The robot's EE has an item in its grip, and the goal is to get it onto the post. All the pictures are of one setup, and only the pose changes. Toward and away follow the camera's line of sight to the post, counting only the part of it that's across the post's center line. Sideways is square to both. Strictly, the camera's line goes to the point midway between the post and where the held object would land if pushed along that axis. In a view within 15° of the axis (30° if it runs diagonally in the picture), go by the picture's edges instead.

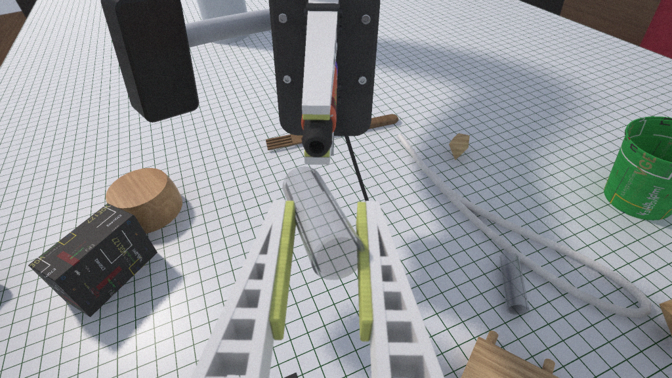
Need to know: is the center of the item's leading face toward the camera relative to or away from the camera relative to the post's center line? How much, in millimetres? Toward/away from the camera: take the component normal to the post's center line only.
Away, 7 mm
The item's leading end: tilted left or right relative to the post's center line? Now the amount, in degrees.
Left, 15°
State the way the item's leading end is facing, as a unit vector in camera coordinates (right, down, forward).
[-0.28, -0.43, 0.86]

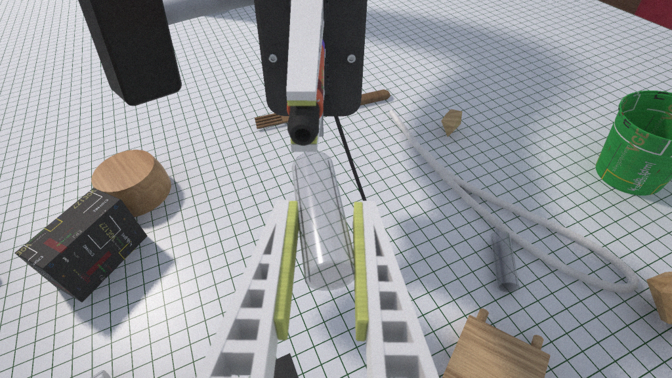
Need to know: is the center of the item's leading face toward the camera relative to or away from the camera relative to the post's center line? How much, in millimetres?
Away, 5 mm
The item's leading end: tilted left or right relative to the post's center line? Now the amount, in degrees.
Left, 8°
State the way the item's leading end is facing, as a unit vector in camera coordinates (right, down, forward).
[-0.16, -0.69, 0.70]

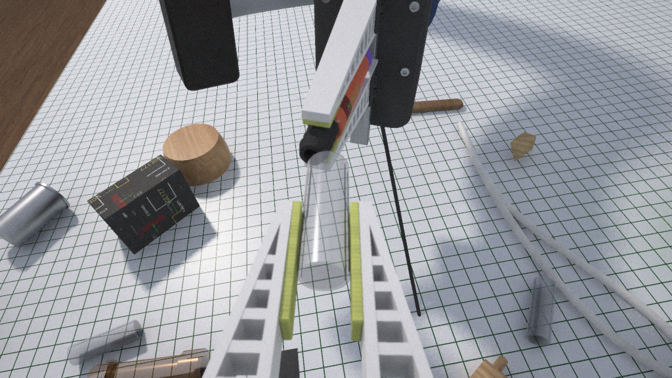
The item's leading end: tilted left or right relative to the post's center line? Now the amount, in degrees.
Left, 13°
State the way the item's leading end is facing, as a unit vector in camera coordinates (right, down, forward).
[0.01, -0.70, 0.72]

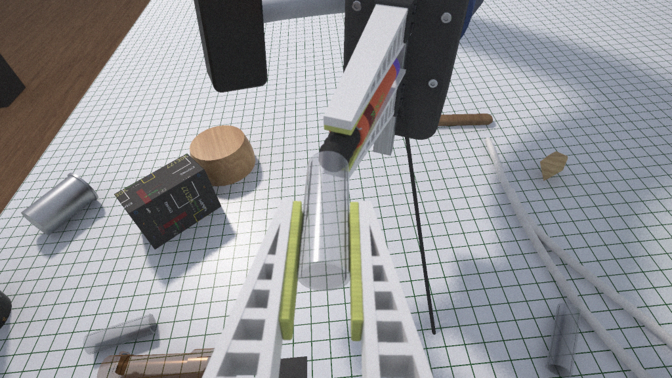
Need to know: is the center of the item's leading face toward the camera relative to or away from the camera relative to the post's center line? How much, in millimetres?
0 mm
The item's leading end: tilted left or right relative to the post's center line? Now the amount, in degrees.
Left, 18°
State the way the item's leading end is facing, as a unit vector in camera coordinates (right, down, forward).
[0.01, -0.70, 0.72]

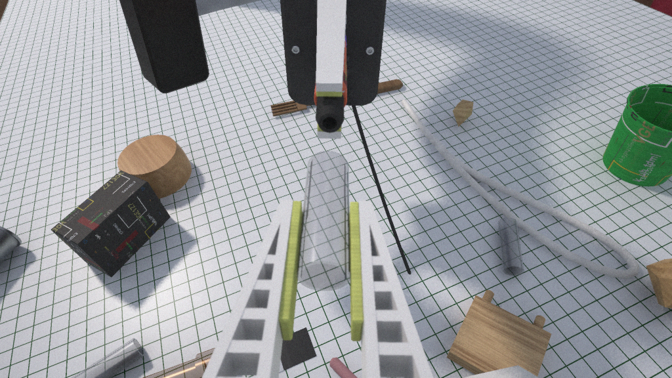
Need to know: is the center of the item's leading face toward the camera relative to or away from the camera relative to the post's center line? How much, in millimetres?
0 mm
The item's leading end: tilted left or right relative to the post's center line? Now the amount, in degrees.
0°
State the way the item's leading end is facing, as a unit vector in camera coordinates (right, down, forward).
[0.01, -0.70, 0.72]

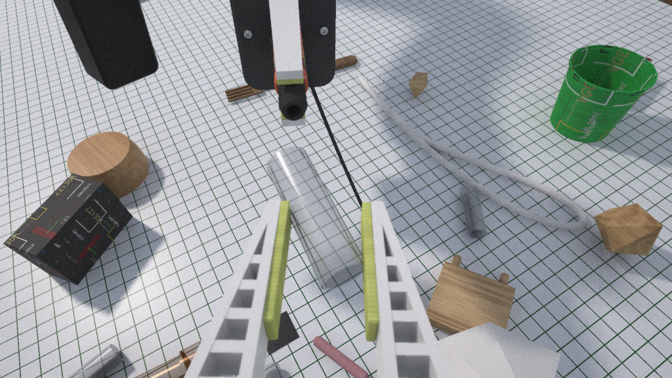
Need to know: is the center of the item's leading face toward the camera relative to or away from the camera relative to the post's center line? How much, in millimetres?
Toward, 2 mm
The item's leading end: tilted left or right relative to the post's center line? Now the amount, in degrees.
Left, 18°
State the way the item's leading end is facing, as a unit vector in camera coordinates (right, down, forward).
[-0.42, -0.75, 0.50]

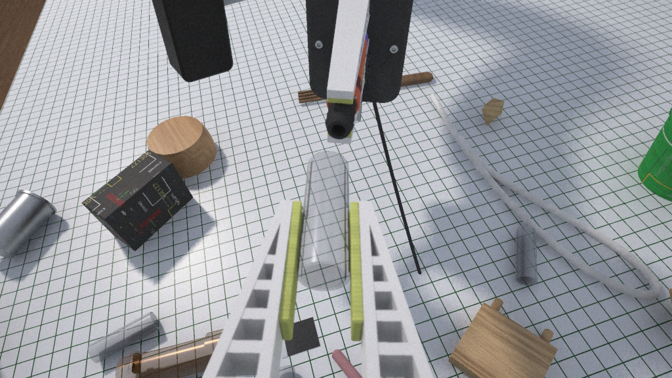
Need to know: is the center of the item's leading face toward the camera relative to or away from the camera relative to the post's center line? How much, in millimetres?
Toward, 3 mm
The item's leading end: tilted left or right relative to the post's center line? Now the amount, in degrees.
Left, 5°
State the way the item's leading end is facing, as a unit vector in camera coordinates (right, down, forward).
[0.01, -0.70, 0.72]

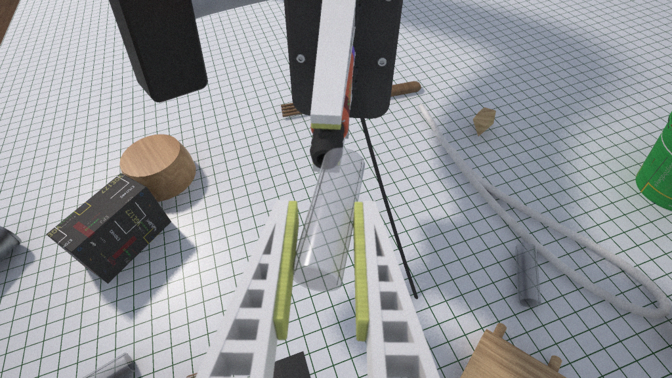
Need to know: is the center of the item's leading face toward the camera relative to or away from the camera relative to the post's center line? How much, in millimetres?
Toward, 1 mm
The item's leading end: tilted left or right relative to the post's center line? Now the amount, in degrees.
Right, 6°
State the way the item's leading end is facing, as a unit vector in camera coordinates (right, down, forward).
[0.19, -0.75, 0.63]
